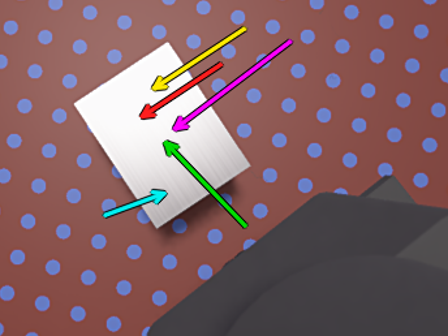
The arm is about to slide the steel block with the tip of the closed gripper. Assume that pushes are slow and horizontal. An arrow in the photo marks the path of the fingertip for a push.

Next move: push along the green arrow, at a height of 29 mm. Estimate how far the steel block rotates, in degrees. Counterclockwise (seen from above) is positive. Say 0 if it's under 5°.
0
